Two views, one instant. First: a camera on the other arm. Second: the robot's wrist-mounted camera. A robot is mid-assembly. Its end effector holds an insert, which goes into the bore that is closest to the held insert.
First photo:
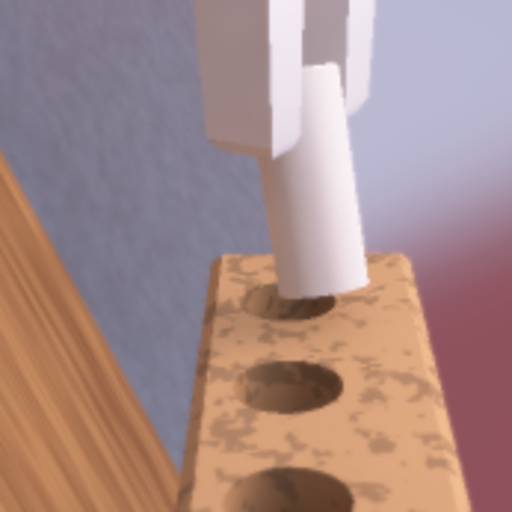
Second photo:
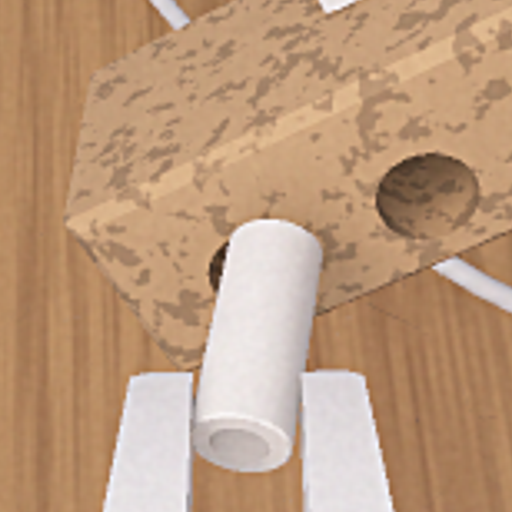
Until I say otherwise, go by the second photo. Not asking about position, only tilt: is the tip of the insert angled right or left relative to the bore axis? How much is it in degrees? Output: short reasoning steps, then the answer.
Tip at [275, 250]
20 mm back along its center line: [246, 408]
If it were straight, that would be at [280, 376]
The difference has a component of 35.8 px left
At about 10.46 px/mm, that's 35.8 / 10.46 = 3.4 mm
Its back end leans asin(3.4 / 20) = 10° that way, so its tip points right
Answer: right, 10°
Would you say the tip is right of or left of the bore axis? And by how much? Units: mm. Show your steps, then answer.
Tip at [275, 250], bore at [258, 273]
Gap along the axis ≈ 3.4 mm
Pushed straight in, it lands at [274, 232]
Its miss has a component of 17.4 px right
Scale that way ≈ 9.07 px/mm
Offset = 17.4 / 9.07 = 1.9 mm
Answer: right, 1.9 mm
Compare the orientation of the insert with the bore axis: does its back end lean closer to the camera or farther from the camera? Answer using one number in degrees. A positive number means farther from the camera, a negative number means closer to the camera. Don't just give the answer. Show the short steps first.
Tip at [275, 250]
20 mm back along its center line: [246, 408]
If it were straight, that would be at [280, 376]
The difference has a component of 37.5 px farther from the camera
At about 7.86 px/mm, that's 37.5 / 7.86 = 4.8 mm
Its back end leans asin(4.8 / 20) = 14° that way, so its tip points closer to the camera
Answer: +14
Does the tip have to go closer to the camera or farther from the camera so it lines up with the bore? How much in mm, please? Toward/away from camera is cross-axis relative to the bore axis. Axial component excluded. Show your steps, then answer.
The second photo: tip at [275, 250], bore at [258, 273]
The first photo: tip at [323, 288], bore at [287, 301]
Let g be the gap along the axis, d the offset away from the second photo's camera, and s the offset to the right in the second photo
s ≈ 1.9 mm
In the second photo it looks -2.4 mm out along the axis: 0.61 g + 0.8 d - 0.01 s = -2.4
In the first photo it looks 1.3 mm out along the axis: 0.91 g + 0.19 d - 0.37 s = 1.3
Solving: g = 3.4 mm, d = -5.5 mm
Answer: farther, 5.5 mm
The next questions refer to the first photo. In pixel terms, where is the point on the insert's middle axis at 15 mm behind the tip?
[304, 154]
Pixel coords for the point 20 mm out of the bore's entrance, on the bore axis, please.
[284, 133]
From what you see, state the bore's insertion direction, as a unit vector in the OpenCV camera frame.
[0.00, 0.90, 0.44]
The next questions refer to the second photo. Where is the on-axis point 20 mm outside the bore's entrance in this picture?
[261, 396]
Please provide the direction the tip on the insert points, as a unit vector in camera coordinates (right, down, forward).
[0.16, -0.72, 0.68]
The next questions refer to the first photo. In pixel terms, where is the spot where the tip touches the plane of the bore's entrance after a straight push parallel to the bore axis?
[323, 316]
